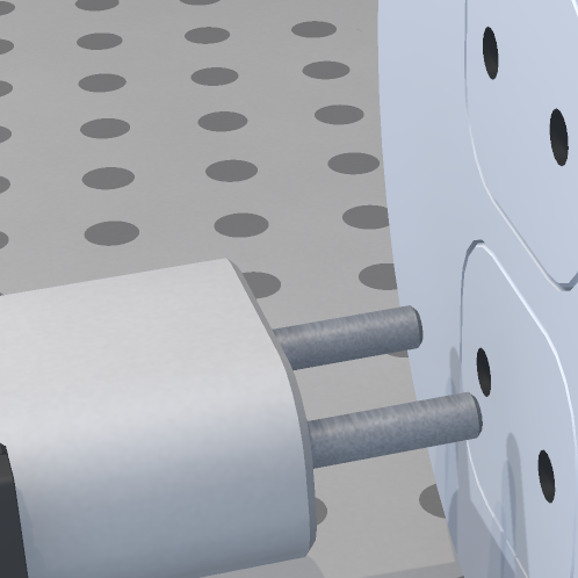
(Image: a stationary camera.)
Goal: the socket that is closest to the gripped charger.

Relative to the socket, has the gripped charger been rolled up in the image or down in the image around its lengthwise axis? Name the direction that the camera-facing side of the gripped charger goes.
Up
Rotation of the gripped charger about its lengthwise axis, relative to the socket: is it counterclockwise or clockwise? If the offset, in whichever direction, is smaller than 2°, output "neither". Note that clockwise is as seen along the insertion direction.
Counterclockwise
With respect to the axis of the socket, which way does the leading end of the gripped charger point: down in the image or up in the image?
Up
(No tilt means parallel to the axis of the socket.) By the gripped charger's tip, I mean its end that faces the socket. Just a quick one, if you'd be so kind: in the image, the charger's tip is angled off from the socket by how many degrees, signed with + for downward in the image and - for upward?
-2.6°
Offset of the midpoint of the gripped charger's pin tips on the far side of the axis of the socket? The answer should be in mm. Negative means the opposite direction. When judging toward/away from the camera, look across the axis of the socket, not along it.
9.0
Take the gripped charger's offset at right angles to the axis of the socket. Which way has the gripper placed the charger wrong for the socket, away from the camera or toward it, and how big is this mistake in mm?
Away from the camera, 9.0 mm.
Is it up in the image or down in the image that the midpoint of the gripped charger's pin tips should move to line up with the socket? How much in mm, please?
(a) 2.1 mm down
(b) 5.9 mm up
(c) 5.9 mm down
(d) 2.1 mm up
c
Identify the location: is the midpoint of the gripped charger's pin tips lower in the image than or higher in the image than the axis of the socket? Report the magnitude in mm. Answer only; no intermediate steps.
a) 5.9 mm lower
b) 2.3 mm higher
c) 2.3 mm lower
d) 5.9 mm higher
d
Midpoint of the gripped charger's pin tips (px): (446, 368)
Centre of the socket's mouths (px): (513, 422)
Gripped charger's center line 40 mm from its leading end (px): (34, 442)
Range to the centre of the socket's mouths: 21.0 cm
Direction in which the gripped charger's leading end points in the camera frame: [0.97, -0.16, 0.19]
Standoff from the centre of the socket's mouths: 3.4 mm
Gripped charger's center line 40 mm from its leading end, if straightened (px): (32, 423)
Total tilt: 2.6°
